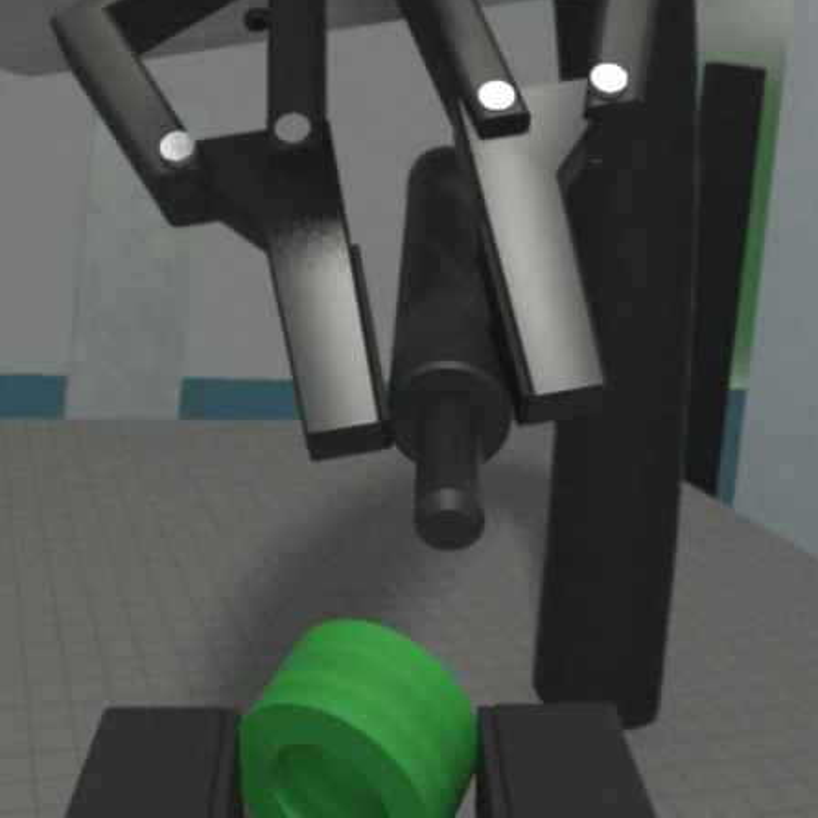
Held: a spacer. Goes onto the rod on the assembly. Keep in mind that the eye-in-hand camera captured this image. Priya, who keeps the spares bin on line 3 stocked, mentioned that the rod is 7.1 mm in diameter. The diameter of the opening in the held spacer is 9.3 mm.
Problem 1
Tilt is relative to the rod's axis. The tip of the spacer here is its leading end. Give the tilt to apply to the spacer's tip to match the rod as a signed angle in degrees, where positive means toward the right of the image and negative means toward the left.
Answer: -22°
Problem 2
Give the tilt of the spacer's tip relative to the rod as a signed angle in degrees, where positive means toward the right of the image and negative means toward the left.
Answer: +22°
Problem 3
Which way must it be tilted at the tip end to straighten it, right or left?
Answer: left
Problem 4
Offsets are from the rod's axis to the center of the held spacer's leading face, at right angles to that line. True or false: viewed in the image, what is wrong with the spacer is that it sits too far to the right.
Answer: False
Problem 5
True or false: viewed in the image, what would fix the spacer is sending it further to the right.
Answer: True
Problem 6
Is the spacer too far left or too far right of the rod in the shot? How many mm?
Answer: Left, 5.1 mm
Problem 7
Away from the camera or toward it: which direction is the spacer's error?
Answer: Toward the camera.
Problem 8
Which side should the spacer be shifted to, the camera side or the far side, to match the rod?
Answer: The far side, 1.4 mm.
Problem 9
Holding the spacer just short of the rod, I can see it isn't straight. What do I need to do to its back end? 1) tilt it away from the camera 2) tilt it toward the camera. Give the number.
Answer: 2
